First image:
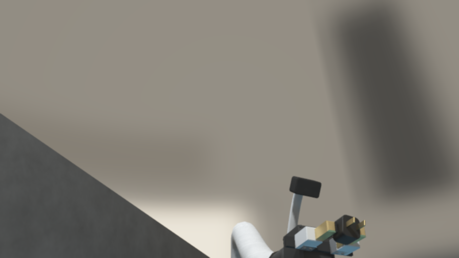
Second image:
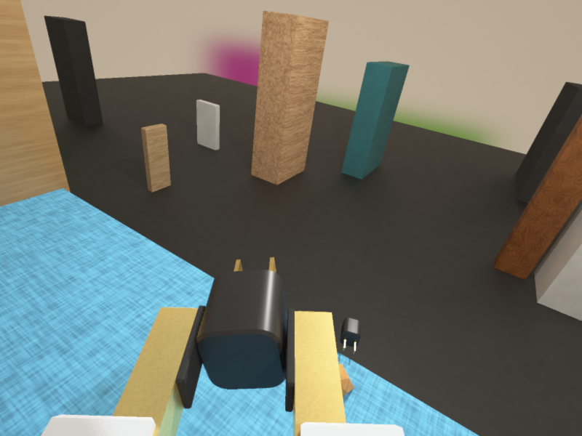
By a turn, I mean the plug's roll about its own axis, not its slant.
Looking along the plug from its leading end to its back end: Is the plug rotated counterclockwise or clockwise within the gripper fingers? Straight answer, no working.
Clockwise

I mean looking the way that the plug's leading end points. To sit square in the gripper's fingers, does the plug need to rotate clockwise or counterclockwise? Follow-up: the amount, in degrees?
7.2° clockwise

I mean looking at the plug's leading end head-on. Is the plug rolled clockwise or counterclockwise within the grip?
Clockwise

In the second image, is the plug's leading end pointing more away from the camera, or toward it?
Away
